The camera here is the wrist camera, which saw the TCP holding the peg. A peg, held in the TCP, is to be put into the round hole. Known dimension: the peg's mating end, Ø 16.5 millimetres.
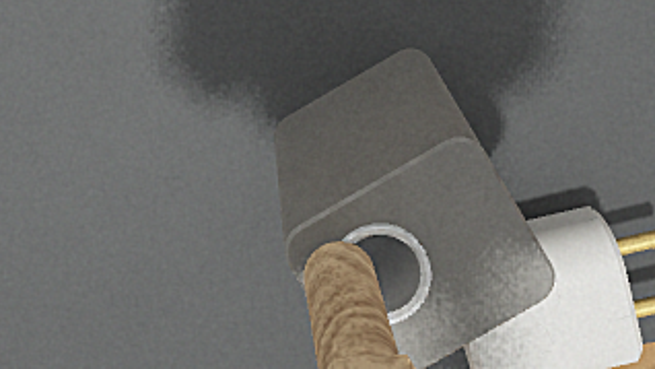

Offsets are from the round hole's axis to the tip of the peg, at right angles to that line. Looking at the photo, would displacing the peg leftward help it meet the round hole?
No
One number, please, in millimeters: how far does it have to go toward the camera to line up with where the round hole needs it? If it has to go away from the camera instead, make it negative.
-2.6 mm
